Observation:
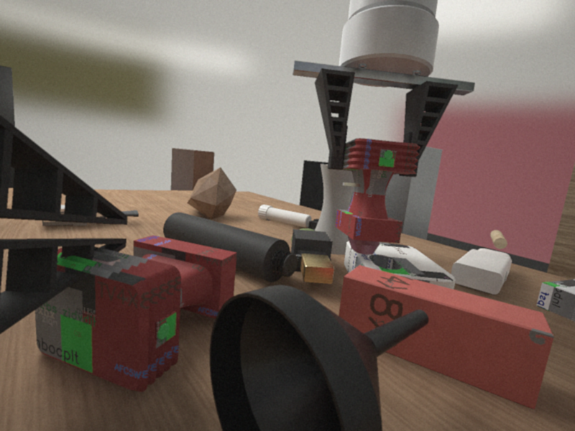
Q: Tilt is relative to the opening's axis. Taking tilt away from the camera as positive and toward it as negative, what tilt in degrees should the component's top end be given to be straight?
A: -4°

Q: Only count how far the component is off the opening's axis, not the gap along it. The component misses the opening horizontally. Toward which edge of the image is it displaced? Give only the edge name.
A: left

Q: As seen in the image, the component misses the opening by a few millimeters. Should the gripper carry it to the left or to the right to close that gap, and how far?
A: To the right, 15.5 mm

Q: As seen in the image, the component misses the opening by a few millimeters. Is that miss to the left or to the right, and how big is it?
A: To the left, 15.5 mm
